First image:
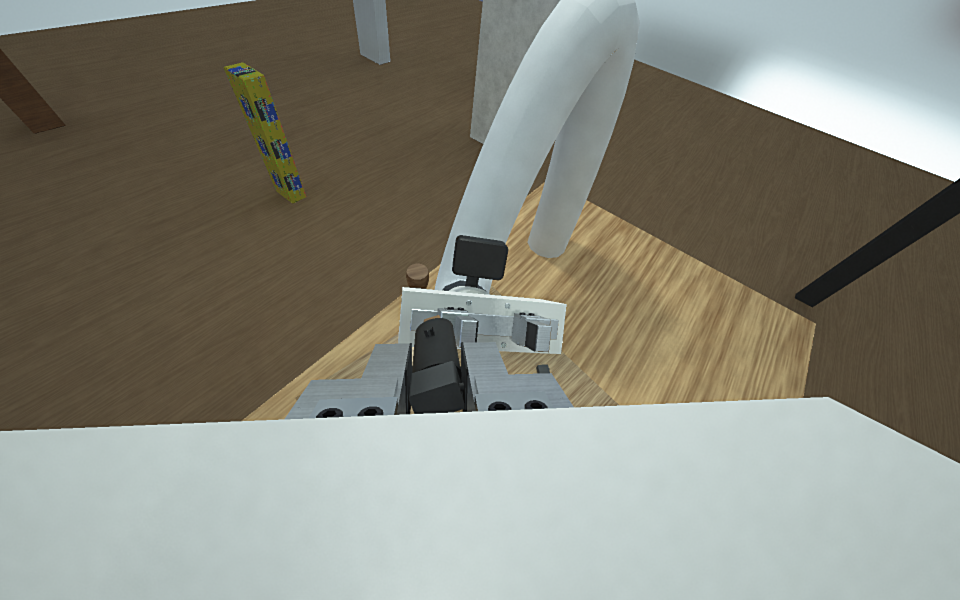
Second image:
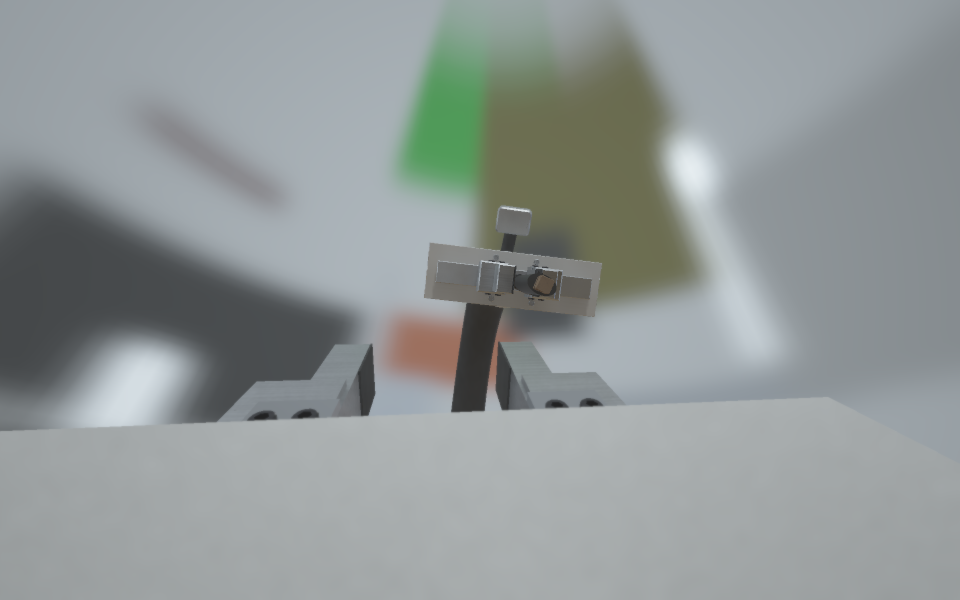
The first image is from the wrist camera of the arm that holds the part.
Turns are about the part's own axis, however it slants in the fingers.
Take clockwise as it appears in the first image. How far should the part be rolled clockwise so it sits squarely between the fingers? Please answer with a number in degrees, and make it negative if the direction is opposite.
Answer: 17.2
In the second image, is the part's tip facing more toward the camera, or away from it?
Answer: Toward
